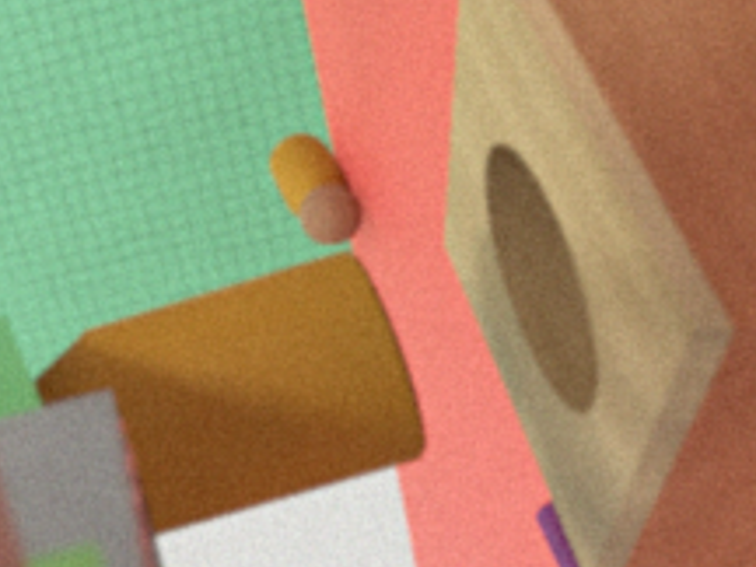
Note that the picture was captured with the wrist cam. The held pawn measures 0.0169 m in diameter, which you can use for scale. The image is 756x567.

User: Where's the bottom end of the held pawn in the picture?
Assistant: [386, 351]
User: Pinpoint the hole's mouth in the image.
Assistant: [536, 276]
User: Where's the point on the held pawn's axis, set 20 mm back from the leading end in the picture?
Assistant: [142, 424]
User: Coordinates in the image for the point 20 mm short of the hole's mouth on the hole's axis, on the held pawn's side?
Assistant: [248, 345]
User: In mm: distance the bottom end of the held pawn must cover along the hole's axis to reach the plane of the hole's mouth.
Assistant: 9.3 mm
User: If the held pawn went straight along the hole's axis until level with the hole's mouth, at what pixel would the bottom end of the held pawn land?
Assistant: [506, 323]
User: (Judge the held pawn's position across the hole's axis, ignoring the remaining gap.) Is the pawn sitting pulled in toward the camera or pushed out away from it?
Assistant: Pushed out away from the camera, 12.6 mm.
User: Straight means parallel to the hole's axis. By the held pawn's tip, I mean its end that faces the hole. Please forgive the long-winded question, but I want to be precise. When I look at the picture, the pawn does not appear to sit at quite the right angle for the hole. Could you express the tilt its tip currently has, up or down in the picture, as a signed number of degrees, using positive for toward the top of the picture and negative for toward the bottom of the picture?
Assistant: +3.3°
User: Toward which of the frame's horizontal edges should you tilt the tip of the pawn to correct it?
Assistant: Toward the bottom edge
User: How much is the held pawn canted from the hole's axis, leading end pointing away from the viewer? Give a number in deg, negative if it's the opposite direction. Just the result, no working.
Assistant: 0.5
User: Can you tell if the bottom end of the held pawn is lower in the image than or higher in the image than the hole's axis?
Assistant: Lower
